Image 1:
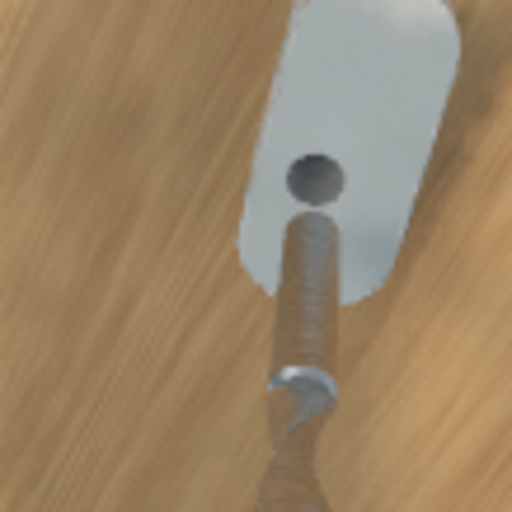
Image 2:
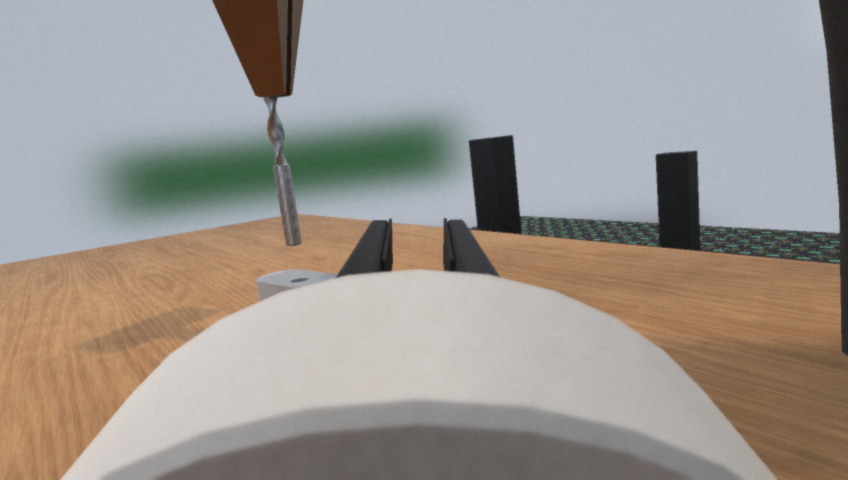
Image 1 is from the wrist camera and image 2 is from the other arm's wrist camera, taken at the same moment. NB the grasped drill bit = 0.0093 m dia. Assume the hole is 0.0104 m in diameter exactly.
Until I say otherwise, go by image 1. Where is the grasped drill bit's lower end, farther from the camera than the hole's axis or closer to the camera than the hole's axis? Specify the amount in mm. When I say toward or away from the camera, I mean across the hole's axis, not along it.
0 mm
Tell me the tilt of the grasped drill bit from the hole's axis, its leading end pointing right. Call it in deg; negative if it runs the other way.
0
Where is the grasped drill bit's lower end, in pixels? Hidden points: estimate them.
(312, 234)
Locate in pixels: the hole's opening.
(315, 181)
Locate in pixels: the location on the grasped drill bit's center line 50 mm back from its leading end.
(301, 410)
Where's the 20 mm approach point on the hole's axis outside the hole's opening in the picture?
(312, 231)
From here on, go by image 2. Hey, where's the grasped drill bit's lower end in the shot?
(294, 245)
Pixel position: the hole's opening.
(299, 279)
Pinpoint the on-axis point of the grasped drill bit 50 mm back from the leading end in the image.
(280, 159)
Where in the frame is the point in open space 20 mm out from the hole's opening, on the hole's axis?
(294, 246)
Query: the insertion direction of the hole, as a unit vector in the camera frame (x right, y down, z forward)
[0.12, 0.98, 0.17]
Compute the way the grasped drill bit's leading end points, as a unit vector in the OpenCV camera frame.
[0.12, 0.98, 0.17]
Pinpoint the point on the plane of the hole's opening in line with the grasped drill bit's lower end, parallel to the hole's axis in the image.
(299, 279)
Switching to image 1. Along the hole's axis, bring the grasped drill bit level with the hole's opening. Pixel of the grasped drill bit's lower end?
(315, 181)
